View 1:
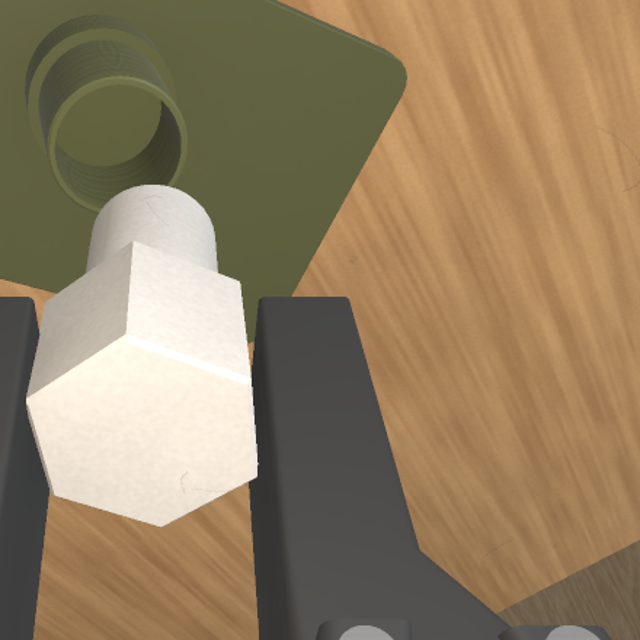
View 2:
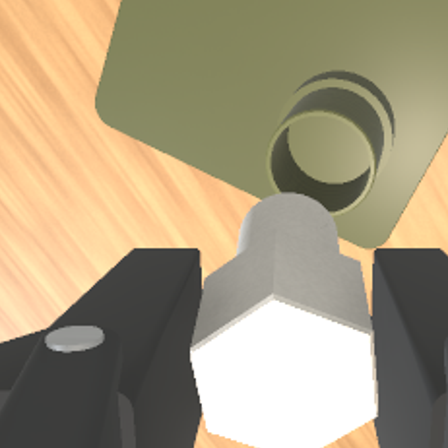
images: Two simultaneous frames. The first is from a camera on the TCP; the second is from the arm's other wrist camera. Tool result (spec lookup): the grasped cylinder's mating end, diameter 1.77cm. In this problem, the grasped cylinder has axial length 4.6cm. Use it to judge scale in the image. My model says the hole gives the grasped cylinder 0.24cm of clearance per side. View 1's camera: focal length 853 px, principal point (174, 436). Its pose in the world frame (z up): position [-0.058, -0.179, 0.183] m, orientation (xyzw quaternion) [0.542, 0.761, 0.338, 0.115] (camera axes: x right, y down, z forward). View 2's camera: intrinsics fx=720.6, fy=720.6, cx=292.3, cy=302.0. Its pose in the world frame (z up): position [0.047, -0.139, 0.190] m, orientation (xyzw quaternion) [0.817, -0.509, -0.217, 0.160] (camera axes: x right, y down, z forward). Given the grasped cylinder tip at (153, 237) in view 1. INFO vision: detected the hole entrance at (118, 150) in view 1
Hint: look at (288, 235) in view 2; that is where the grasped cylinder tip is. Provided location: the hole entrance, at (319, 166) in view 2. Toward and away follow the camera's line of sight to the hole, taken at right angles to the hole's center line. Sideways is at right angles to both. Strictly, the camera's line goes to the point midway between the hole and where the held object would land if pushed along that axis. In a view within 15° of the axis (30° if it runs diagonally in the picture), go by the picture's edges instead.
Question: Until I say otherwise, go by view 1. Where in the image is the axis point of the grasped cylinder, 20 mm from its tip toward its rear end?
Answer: (150, 311)
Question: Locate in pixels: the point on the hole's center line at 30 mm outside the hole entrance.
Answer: (147, 227)
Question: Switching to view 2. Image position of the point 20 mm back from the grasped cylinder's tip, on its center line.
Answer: (287, 288)
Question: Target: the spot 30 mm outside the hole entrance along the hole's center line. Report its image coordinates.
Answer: (294, 217)
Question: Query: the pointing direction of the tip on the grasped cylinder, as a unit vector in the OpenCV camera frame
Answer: [0.00, -0.50, 0.87]
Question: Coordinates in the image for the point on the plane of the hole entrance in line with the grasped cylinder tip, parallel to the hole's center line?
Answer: (319, 171)
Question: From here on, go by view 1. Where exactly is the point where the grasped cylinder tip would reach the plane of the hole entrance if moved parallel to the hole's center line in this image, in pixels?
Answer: (118, 144)
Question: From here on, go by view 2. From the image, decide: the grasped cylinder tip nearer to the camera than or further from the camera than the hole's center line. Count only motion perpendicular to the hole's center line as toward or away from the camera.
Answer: Further
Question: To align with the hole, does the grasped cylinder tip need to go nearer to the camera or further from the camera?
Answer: Nearer
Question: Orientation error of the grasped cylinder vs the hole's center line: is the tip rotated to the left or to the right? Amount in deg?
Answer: 10 degrees left
